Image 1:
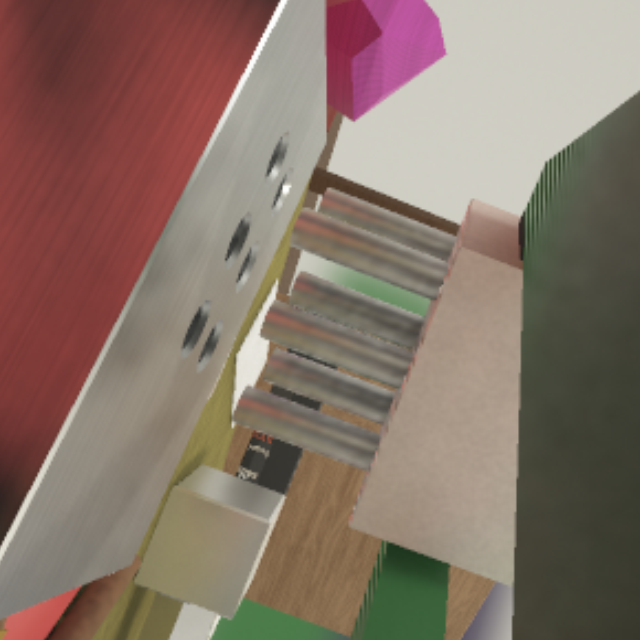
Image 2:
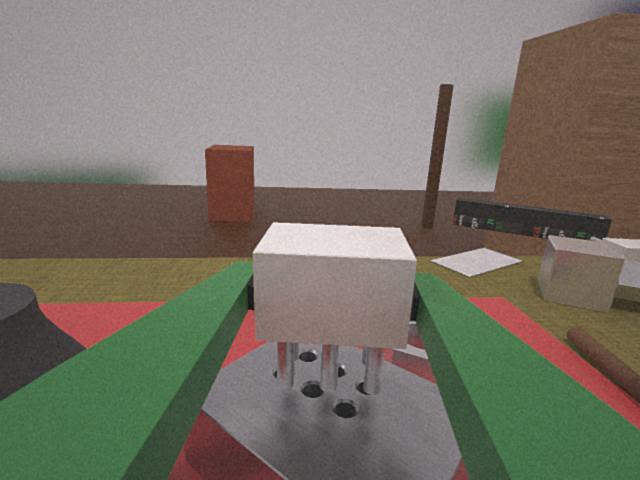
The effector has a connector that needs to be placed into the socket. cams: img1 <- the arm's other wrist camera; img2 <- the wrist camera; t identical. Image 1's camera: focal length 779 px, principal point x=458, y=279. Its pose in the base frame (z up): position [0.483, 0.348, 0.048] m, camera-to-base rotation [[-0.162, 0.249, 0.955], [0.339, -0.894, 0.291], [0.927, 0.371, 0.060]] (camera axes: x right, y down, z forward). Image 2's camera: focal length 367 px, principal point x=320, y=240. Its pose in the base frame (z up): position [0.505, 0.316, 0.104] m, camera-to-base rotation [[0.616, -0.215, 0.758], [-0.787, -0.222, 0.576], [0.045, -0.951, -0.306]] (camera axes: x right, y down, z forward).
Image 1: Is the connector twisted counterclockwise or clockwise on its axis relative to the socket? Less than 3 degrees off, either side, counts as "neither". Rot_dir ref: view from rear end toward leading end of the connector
counterclockwise
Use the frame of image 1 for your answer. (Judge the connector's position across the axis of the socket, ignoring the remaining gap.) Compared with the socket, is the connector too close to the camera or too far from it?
Too close
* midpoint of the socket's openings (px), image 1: x=243, y=254
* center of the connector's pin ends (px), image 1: x=282, y=301
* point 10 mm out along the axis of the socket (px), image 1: x=314, y=282
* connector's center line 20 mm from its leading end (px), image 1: x=431, y=358
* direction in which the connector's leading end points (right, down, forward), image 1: [-0.93, -0.36, -0.05]
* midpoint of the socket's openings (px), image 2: x=324, y=379
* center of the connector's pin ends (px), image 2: x=329, y=372
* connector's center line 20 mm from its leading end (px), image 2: x=331, y=311
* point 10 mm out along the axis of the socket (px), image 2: x=326, y=351
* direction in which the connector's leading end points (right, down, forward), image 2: [-0.03, 0.95, 0.31]
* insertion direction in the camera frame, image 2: [-0.04, 0.95, 0.31]
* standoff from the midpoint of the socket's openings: 7.9 mm
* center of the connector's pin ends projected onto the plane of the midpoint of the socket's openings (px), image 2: x=328, y=394
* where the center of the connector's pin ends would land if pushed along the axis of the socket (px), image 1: x=222, y=278
